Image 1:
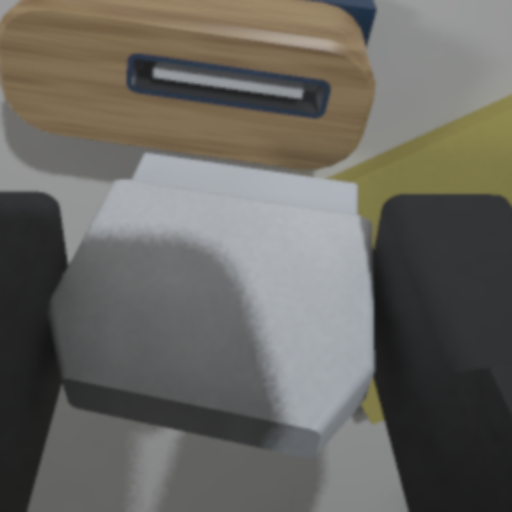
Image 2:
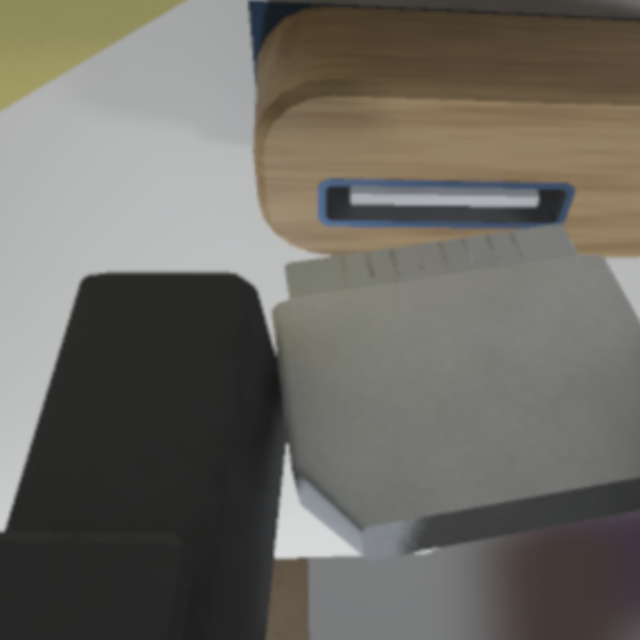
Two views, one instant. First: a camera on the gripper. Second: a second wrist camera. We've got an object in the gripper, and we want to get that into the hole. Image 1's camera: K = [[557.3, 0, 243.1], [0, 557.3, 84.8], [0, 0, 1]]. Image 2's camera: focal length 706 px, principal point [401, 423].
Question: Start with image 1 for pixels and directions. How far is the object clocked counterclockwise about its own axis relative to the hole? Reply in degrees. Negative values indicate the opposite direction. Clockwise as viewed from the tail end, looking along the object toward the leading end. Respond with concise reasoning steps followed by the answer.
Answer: Across its leading end, its midline runs from [145, 164] to [355, 196]
Matched to the hole, that would run from [144, 157] to [353, 203]
So it's rolled about 5° counterclockwise
Answer: +5
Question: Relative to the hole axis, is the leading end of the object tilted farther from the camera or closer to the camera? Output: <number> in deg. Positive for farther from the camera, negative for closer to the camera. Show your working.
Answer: If it were straight, the object would be seen about 40° from end-on
It's seen about 45° from end-on
Its tail end leans 45 - 40 = 5° farther from the camera, so its leading end points closer to the camera
Answer: -5
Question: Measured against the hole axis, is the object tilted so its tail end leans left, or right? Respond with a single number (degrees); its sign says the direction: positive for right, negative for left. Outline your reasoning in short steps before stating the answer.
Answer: Leading end at [247, 179]
20 mm back along its center line: [213, 317]
If it were straight, that would be at [236, 310]
The difference has a component of 21.9 px left
At about 9.94 px/mm, that's 21.9 / 9.94 = 2.2 mm
Its tail end leans asin(2.2 / 20) = 6° that way, so its leading end points right
Answer: -6
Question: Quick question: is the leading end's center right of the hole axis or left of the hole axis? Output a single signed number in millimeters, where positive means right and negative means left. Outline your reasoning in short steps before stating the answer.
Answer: Leading end at [247, 179], hole at [227, 86]
Gap along the axis ≈ 14.3 mm
Pushed straight in, it lands at [253, 118]
Its miss has a component of 29.2 px right
Scale that way ≈ 6.66 px/mm
Offset = 29.2 / 6.66 = 4.4 mm
Answer: +4.4
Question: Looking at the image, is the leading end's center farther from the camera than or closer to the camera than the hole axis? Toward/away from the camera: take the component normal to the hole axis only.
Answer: farther
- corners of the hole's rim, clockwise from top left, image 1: [133, 57], [325, 85], [318, 114], [132, 87]
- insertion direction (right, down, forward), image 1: [0.06, -0.51, 0.86]
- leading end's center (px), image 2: [426, 260]
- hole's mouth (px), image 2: [446, 205]
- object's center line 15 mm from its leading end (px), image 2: [463, 371]
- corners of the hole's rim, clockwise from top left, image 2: [325, 185], [568, 189], [557, 223], [325, 220]
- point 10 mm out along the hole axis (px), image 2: [457, 266]
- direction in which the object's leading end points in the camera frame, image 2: [-0.20, -0.78, 0.59]
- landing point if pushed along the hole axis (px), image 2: [413, 167]
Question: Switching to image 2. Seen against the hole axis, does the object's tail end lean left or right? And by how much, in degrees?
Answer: 7 degrees right
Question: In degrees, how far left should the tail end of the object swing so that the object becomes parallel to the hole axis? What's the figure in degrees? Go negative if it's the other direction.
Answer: +7
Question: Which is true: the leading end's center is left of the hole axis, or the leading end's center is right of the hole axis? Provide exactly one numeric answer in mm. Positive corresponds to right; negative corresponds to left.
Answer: -3.1
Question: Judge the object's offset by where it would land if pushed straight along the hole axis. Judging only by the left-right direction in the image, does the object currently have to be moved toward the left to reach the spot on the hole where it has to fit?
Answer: No
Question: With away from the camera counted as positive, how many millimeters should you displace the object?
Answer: 6.0 mm
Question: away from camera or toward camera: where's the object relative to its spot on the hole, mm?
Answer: toward camera, 6.0 mm
